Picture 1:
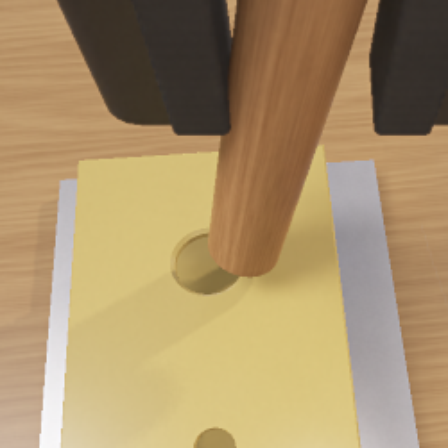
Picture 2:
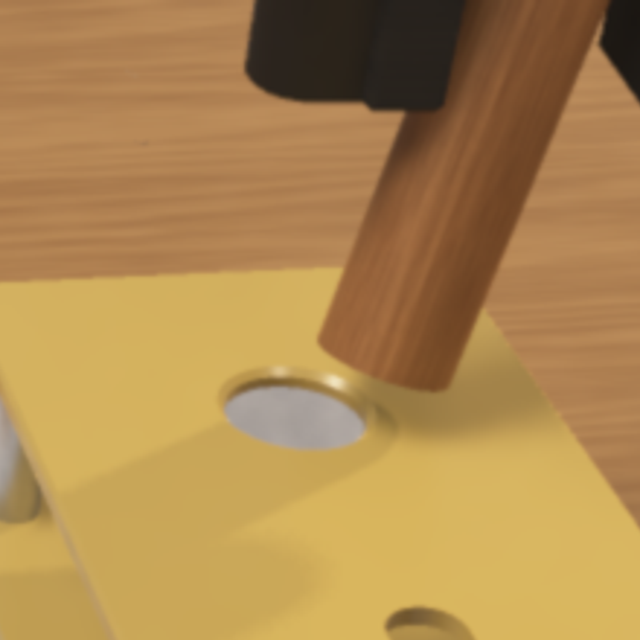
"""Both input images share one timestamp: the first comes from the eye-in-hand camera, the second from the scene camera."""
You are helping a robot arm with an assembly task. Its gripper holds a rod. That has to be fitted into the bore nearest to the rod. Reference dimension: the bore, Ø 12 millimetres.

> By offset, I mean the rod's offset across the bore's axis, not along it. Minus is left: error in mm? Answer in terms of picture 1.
6.3 mm
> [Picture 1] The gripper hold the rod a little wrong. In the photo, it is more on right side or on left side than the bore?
Right side
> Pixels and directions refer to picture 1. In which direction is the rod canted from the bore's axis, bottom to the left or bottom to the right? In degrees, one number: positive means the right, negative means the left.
-17
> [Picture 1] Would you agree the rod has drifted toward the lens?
Yes
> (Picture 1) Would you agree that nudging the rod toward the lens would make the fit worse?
Yes
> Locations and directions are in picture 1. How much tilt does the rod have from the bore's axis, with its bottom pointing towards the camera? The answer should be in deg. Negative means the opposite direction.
6
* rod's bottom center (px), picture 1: (244, 248)
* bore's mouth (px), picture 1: (208, 261)
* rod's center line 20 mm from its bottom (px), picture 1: (270, 134)
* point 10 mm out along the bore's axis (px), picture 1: (196, 225)
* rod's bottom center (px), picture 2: (383, 361)
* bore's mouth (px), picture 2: (296, 407)
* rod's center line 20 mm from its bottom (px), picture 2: (476, 129)
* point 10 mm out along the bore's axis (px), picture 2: (315, 300)
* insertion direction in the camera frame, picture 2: [-0.05, 0.77, 0.64]
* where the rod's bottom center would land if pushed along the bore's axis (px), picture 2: (374, 408)
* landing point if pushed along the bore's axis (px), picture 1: (246, 262)
